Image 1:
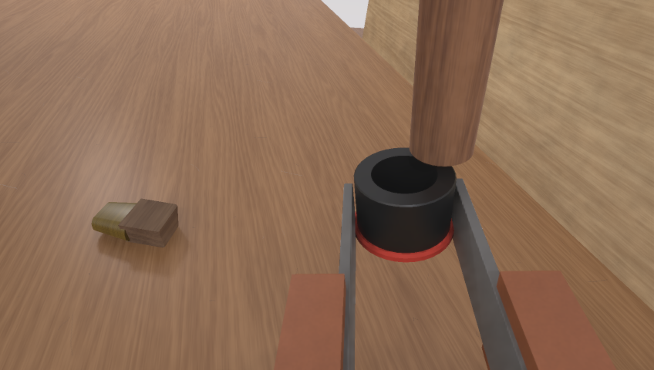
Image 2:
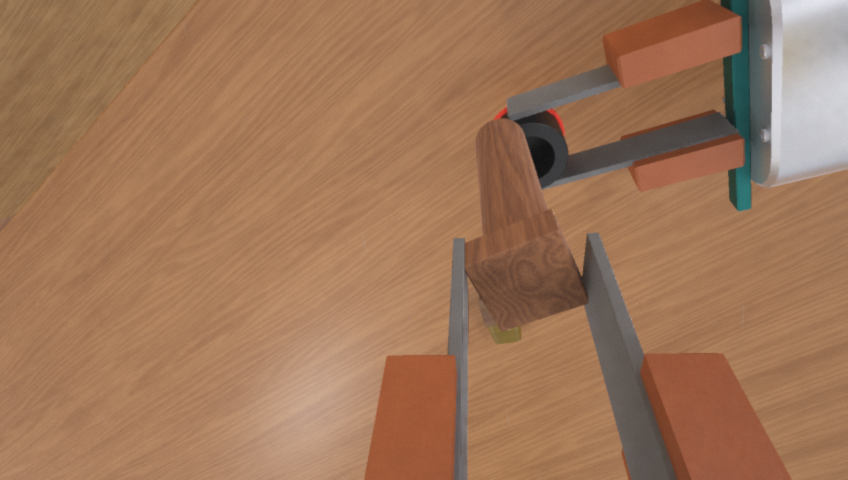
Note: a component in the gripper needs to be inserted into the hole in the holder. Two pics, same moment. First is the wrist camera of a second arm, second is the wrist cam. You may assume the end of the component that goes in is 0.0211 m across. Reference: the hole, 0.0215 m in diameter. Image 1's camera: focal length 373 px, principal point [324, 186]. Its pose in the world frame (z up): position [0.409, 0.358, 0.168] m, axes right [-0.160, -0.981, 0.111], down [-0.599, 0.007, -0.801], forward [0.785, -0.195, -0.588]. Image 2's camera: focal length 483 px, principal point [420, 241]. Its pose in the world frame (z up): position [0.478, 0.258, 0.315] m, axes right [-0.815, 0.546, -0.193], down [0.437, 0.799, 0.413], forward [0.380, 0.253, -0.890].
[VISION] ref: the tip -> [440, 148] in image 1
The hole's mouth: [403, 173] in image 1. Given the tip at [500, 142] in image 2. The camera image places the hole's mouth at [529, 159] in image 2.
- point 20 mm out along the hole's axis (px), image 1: [405, 118]
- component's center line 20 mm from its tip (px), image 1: [447, 93]
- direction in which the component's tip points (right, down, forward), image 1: [0.09, 0.77, 0.63]
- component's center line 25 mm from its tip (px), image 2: [504, 167]
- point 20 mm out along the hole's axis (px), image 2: [534, 181]
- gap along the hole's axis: 3.0 mm
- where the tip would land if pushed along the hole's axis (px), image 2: [499, 139]
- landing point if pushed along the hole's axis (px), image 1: [440, 155]

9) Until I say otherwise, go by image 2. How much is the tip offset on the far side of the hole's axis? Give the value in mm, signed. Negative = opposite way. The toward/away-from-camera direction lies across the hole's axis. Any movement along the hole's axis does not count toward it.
-12.0

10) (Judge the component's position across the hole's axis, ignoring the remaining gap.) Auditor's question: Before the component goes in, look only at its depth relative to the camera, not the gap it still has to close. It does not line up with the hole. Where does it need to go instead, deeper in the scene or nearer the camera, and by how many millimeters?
Deeper in the scene, 12.0 mm

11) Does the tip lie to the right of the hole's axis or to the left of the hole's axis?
left

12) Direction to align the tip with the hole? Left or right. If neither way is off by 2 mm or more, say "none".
right

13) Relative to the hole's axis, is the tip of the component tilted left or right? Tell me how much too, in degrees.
2° left

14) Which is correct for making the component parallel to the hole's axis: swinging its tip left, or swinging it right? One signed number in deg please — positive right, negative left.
2

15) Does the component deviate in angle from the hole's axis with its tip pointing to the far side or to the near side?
far side

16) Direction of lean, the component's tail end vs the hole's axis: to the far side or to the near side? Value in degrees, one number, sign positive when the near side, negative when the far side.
2

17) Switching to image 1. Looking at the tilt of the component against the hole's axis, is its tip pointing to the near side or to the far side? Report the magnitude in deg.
2° to the far side

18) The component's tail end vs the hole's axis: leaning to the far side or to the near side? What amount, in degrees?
2° to the near side

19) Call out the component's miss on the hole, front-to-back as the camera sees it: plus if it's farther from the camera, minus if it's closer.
+11.8 mm

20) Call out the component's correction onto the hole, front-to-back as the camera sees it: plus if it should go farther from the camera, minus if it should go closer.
-11.8 mm
